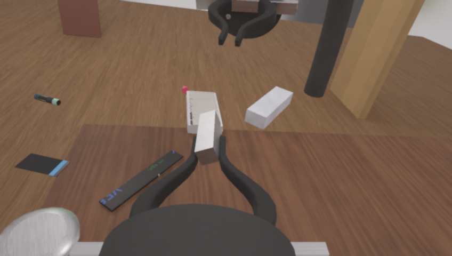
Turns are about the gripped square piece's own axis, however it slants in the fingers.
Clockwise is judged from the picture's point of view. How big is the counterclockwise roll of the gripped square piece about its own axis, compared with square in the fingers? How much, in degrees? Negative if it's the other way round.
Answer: 19
